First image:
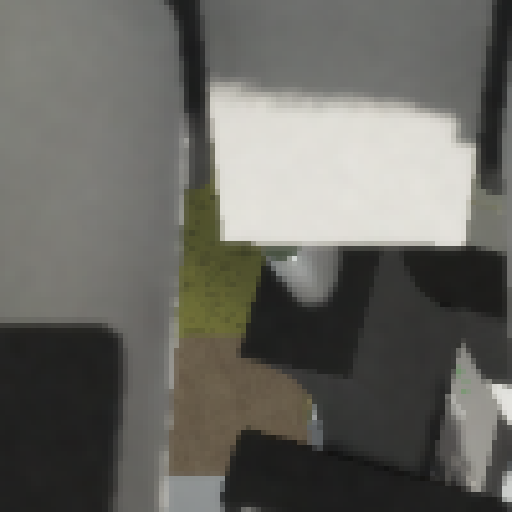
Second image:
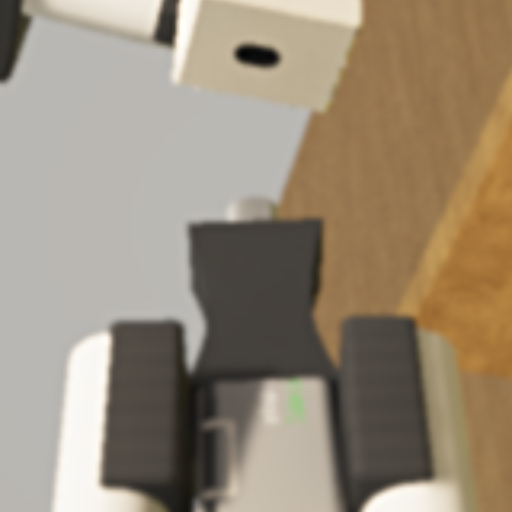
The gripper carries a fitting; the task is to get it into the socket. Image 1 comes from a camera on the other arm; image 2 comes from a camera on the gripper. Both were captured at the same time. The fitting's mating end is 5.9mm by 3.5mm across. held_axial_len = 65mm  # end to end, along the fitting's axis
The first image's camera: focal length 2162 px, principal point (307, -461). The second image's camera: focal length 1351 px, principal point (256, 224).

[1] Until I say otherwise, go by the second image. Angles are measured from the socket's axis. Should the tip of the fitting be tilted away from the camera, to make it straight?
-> No

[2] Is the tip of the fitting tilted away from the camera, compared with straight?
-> Yes

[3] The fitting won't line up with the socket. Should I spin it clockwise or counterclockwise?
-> Spin it 15° clockwise.

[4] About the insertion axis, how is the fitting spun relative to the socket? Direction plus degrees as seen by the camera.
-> CCW 15°

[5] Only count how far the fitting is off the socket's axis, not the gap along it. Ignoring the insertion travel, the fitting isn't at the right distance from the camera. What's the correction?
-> Bring it closer to the camera.

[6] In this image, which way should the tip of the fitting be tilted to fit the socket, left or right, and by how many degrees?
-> Right, 3 degrees

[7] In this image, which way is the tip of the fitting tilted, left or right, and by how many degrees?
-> Left, 3 degrees
